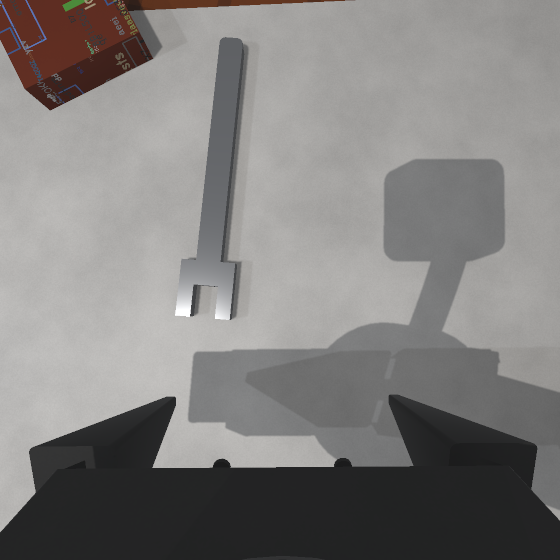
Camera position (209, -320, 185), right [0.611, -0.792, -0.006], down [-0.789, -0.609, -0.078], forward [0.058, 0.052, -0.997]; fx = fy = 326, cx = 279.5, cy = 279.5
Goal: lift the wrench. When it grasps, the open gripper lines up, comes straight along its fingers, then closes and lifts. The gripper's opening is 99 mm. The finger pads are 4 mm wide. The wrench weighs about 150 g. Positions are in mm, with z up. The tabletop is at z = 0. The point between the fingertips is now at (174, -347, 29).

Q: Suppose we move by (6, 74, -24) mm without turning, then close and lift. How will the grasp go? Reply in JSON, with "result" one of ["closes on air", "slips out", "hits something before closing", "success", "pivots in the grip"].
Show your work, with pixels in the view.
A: Open fingertips: (93, 294) and (272, 293)
Their height above the table: 4 mm
Way in: clear.
The fingers overlap it by 4 mm from their tips.
Width at the pads: 31 mm
Once gripped, the pads press on it about 10° from head-on.
Weight: about 150 g
Center of mass: (217, 188)
The pads can hold that.
Answer: {"result": "success"}
